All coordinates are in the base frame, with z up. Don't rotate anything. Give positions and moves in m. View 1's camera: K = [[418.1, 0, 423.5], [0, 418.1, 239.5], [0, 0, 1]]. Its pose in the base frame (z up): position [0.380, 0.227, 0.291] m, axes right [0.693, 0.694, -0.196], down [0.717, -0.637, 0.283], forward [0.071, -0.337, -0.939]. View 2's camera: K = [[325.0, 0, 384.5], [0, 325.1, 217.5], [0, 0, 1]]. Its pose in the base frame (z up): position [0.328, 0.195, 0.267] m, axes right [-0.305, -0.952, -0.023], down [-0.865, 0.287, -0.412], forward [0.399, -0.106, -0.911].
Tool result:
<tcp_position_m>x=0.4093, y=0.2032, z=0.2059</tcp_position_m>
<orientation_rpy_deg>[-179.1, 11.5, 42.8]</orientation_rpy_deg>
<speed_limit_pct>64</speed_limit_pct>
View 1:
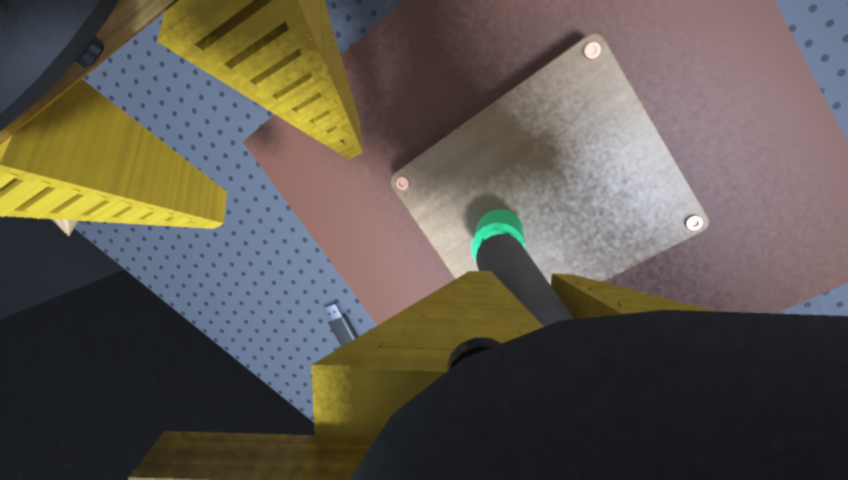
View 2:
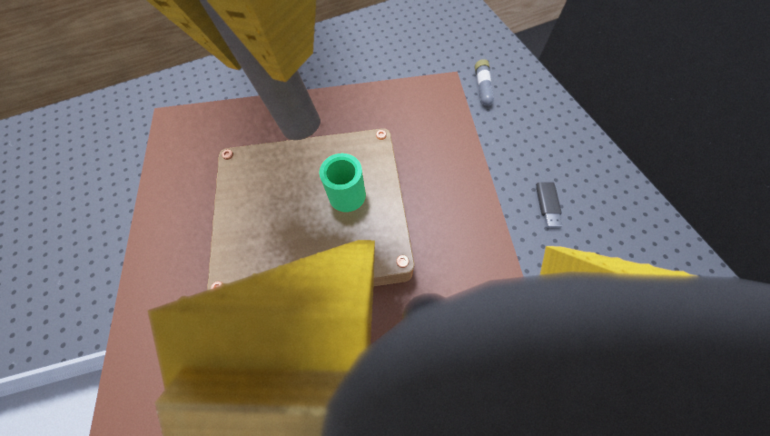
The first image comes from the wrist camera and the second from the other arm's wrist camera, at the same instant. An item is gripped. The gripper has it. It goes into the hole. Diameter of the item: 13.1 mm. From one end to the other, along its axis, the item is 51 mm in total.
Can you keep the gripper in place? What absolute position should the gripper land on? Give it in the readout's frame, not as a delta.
x=0.4093, y=0.2032, z=0.2059

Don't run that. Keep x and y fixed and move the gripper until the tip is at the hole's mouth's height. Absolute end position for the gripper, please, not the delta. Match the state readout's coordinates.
x=0.4093, y=0.2032, z=0.1649
